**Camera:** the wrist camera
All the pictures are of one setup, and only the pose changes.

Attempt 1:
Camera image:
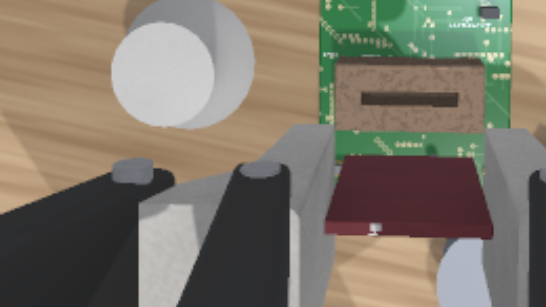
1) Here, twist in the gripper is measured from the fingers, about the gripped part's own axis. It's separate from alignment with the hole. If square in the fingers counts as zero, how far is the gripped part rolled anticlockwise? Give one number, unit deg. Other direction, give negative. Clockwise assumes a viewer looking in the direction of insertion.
0.0
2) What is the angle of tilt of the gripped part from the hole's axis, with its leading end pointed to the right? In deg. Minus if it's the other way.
0.0
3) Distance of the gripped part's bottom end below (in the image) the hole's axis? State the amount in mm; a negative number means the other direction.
0.0
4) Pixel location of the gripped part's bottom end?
[408, 160]
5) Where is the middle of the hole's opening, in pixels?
[409, 99]

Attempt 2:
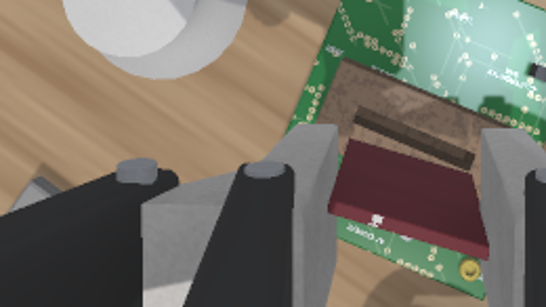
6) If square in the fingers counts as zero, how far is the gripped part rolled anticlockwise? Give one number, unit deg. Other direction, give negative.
-15.4
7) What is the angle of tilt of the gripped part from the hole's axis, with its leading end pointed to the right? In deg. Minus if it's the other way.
1.5
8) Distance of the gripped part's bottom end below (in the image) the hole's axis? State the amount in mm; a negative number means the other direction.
2.5
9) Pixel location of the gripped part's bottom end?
[408, 160]
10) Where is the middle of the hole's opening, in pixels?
[413, 138]

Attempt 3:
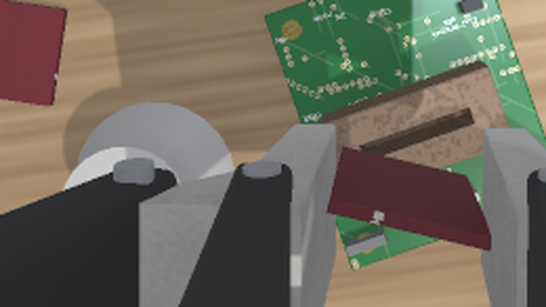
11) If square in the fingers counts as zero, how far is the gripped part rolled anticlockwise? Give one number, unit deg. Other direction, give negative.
-12.4
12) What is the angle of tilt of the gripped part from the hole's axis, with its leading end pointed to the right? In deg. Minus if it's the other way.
0.0
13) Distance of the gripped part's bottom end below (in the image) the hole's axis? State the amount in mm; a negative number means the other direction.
1.1
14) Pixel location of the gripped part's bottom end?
[403, 165]
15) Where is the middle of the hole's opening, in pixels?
[417, 134]

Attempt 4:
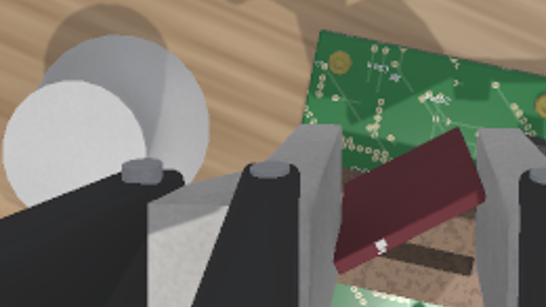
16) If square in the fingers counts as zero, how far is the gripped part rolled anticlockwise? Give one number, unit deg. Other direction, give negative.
27.8
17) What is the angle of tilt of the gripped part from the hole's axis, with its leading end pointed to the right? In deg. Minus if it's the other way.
-2.5
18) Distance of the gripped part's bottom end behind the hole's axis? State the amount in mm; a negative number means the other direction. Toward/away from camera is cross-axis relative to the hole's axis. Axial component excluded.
-18.1
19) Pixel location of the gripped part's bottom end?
[403, 159]
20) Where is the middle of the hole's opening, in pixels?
[406, 252]
